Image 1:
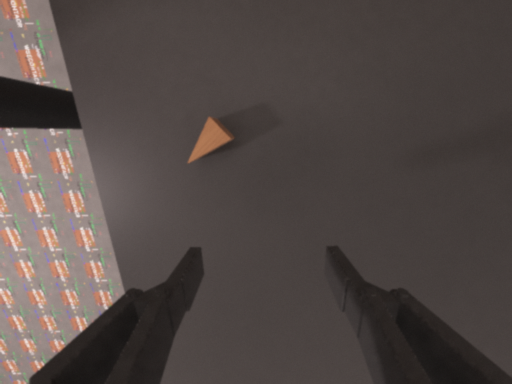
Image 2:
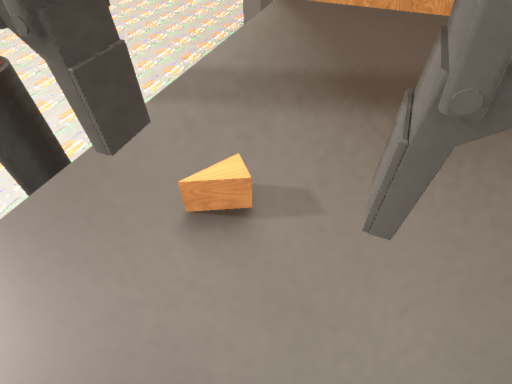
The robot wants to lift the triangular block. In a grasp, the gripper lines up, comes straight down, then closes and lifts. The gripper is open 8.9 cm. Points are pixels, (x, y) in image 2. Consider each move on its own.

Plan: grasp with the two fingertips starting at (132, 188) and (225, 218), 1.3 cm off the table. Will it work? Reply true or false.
false

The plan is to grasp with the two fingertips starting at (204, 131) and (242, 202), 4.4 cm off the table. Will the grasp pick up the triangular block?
No

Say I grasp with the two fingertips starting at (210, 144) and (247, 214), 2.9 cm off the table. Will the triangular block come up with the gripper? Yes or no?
Yes

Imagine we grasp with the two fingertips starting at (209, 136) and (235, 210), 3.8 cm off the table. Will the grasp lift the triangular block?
No.

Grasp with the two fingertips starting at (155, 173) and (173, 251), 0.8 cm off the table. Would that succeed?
No.

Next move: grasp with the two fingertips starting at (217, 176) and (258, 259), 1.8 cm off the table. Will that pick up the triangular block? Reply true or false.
true

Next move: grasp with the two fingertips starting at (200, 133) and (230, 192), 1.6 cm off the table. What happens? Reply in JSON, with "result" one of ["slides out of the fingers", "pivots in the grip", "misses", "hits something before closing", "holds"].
{"result": "hits something before closing"}

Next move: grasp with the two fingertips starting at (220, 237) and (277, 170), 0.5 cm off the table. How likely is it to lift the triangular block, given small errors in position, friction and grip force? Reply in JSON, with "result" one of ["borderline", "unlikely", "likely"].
{"result": "borderline"}

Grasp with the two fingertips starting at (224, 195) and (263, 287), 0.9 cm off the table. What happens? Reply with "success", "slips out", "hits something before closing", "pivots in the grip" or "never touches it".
hits something before closing
